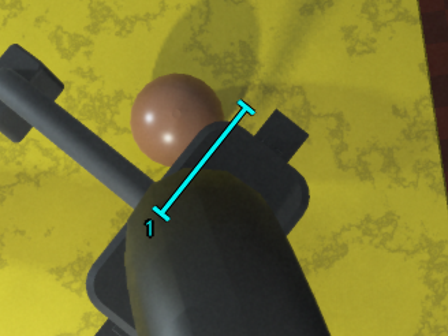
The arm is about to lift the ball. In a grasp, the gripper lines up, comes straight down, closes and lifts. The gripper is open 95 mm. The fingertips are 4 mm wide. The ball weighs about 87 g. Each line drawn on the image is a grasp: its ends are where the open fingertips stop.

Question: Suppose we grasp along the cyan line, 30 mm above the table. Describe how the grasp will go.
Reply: A finger catches its edge, and pushes it aside.
